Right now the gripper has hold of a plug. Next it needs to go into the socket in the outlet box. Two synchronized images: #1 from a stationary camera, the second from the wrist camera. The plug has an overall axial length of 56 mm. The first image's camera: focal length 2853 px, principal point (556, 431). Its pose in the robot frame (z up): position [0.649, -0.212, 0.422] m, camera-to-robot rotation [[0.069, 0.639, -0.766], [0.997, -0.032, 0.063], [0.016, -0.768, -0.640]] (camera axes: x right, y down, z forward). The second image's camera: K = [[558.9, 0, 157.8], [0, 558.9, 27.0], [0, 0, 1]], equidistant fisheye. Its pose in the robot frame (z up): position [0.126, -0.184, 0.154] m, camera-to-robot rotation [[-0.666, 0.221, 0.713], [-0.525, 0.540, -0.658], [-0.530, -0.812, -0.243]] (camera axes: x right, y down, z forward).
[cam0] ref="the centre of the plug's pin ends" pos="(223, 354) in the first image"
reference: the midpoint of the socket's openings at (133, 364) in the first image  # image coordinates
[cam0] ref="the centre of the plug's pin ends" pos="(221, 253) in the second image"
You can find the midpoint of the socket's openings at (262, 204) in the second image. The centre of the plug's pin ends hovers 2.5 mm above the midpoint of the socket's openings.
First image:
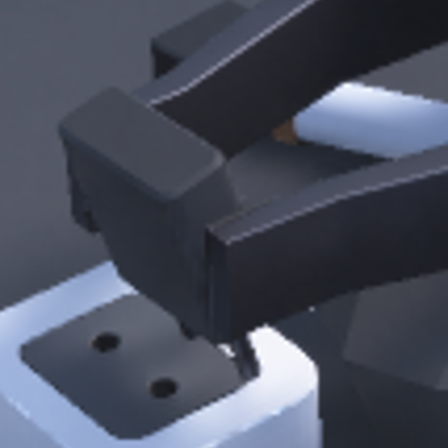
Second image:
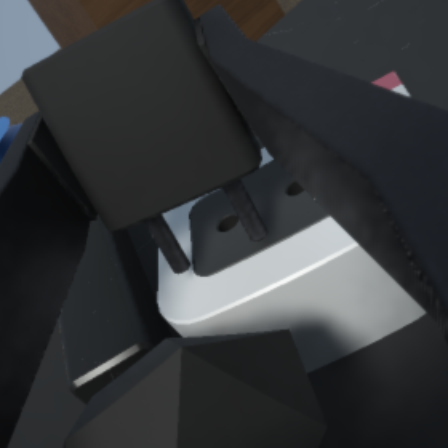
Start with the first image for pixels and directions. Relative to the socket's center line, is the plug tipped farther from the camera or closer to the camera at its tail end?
closer
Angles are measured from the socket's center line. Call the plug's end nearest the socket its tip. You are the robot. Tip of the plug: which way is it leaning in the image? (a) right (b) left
a
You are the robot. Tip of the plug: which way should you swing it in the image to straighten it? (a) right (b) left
b
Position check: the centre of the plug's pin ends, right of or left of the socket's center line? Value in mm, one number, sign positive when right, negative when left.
+17
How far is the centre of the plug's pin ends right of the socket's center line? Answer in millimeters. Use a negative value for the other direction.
+17
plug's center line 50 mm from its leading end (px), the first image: (147, 164)
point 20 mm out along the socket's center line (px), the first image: (125, 282)
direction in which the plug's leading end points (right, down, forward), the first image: [0.19, 0.68, 0.71]
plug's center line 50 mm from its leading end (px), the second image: (112, 56)
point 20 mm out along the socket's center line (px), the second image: (221, 144)
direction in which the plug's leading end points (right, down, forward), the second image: [0.47, 0.88, 0.03]
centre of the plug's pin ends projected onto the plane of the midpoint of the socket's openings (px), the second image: (226, 260)
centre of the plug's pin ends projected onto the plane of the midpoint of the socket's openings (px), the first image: (223, 363)
